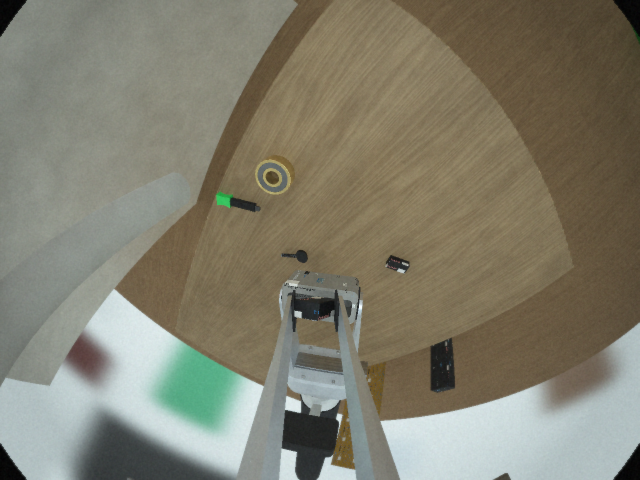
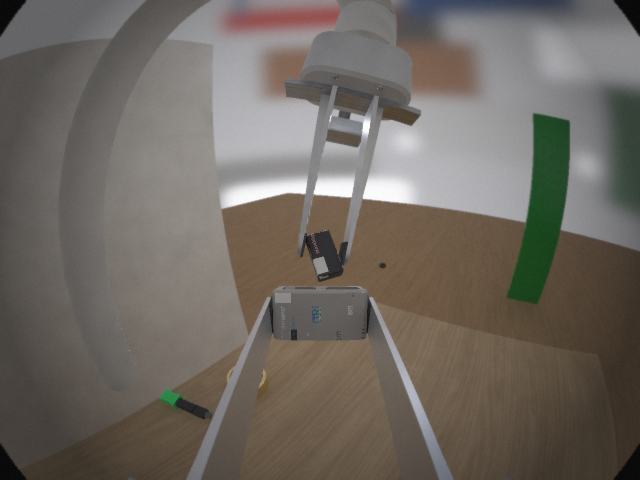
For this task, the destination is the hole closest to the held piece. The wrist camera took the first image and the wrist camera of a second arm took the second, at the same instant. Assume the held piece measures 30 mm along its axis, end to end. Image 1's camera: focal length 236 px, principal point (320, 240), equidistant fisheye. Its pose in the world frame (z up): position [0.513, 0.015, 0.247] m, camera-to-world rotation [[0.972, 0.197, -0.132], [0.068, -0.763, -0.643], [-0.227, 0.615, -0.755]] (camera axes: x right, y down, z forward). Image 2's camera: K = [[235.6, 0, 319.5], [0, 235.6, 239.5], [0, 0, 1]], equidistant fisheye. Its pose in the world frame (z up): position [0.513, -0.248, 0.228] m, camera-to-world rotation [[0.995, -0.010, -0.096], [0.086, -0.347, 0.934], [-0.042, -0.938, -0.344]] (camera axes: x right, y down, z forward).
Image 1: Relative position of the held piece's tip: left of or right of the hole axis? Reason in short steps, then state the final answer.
Tip at (327, 305), hole at (337, 308)
Gap along the axis ≈ 6.9 mm
Pushed straight in, it lands at (328, 300)
Its miss has a component of 10.0 px left
Scale that way ≈ 1.41 px/mm
Offset = 10.0 / 1.41 = 7.1 mm
Answer: left
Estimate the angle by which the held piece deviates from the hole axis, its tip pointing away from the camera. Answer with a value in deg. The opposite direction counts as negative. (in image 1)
18
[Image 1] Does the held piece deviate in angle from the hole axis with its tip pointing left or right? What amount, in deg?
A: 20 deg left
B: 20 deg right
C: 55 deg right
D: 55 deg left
B
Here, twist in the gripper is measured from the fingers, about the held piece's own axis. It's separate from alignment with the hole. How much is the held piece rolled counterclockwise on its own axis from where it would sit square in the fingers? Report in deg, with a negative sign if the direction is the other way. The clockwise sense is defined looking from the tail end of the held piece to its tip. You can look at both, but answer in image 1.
-6
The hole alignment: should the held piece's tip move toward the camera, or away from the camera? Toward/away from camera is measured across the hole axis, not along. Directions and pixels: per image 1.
away
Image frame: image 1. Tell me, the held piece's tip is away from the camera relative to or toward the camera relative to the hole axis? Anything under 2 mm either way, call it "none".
toward
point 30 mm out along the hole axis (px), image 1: (331, 331)
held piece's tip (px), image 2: (331, 276)
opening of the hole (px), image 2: (342, 288)
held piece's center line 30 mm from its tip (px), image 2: (317, 236)
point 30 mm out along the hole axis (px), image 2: (342, 239)
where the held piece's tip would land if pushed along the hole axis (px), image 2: (331, 287)
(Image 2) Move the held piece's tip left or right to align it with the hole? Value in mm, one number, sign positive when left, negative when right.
-6.8
